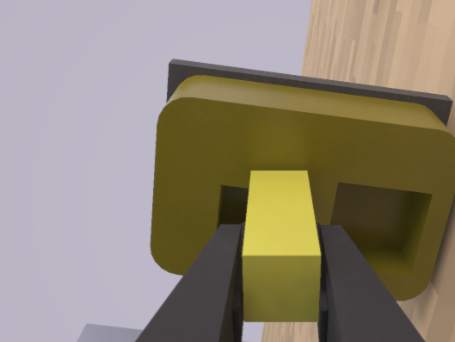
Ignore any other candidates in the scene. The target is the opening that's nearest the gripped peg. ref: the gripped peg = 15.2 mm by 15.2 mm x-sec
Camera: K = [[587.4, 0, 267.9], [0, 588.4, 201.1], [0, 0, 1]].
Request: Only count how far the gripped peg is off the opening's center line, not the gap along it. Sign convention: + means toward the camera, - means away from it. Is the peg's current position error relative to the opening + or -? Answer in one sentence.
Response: The error is +.

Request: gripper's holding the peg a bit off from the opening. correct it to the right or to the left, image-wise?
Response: to the left

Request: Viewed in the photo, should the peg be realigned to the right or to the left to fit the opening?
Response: Left

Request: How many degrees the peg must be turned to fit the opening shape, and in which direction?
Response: 8° clockwise
